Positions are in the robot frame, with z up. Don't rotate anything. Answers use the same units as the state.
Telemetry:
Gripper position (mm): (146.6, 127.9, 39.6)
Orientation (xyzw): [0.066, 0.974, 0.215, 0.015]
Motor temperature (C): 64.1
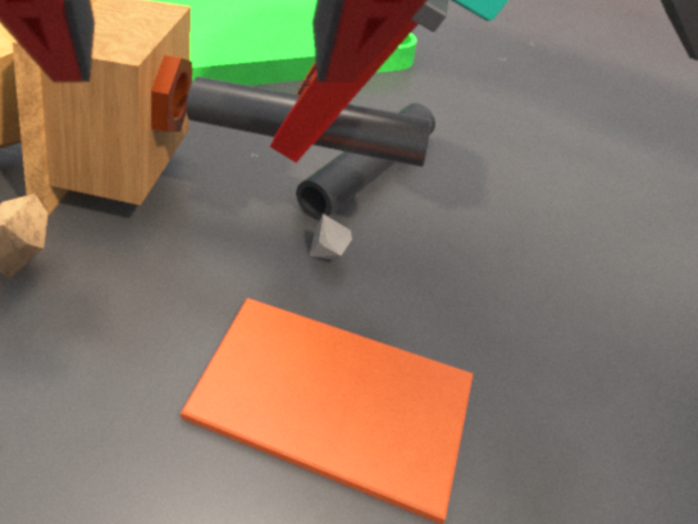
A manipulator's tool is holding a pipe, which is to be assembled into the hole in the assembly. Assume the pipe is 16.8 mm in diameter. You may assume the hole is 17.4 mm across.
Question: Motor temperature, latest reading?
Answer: 64.1 C
